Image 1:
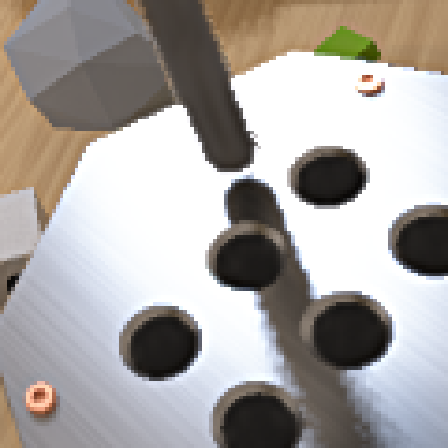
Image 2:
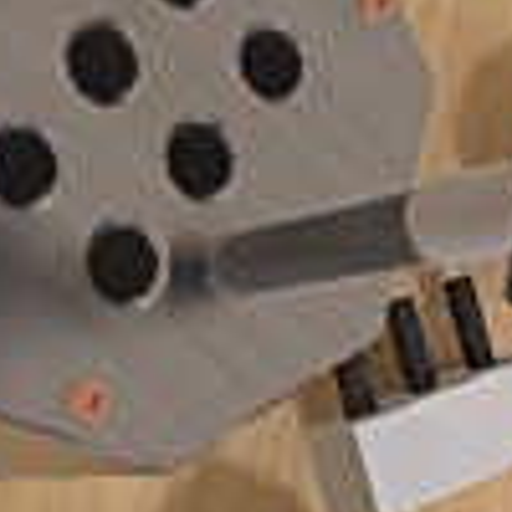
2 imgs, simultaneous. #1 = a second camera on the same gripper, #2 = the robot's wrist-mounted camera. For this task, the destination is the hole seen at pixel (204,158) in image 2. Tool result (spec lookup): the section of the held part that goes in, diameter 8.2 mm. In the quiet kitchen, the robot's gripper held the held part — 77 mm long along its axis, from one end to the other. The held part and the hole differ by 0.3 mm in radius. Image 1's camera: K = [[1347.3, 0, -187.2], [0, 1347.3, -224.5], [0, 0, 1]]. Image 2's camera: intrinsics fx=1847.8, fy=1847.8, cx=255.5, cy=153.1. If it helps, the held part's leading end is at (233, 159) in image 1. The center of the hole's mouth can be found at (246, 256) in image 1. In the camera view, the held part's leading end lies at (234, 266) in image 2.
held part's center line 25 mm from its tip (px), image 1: (181, 31)
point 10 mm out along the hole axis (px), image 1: (225, 207)
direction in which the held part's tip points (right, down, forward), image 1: [0.41, 0.78, 0.47]
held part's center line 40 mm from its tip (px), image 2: (454, 218)
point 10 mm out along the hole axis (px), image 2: (251, 144)
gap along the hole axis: 4 mm
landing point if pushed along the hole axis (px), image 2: (217, 269)
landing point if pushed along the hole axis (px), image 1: (240, 176)
